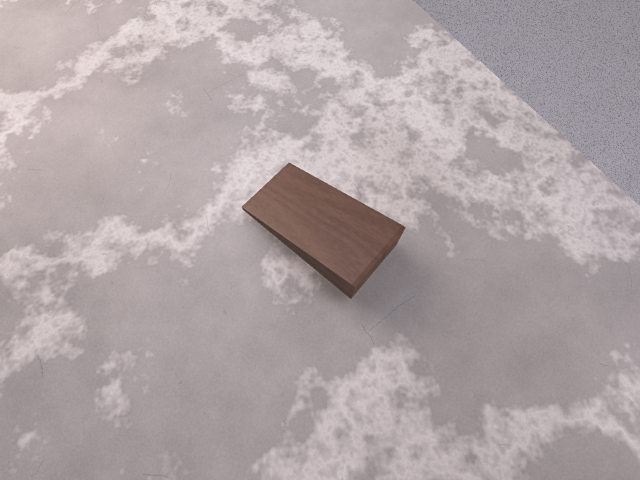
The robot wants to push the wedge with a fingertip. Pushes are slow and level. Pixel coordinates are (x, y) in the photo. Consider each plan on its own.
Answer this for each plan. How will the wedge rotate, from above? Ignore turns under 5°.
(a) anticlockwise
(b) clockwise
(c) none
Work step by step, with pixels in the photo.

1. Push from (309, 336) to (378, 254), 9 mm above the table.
Center of mass: (332, 232)
Looking along the push, its line passes 26 mm right of the center of mass.
Pushing on the right turns it counterclockwise.
Answer: a

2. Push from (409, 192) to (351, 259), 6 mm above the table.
Center of mass: (332, 232)
Looking along the push, its line passes 16 mm left of the center of mass.
Pushing on the left turns it clockwise.
Answer: b

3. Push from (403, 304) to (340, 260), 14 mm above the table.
Center of mass: (332, 232)
Looking along the push, its line passes 12 mm left of the center of mass.
Pushing on the left turns it clockwise.
Answer: b

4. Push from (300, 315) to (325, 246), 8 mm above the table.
Center of mass: (332, 232)
Looking along the push, its line passes 1 mm left of the center of mass.
That leaves almost no lever to turn it.
Answer: c

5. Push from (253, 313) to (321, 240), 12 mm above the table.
Center of mass: (332, 232)
The line of the push goes through the center of mass.
That leaves almost no lever to turn it.
Answer: c

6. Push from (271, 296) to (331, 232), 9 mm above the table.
Center of mass: (332, 232)
The line of the push goes through the center of mass.
That leaves almost no lever to turn it.
Answer: c
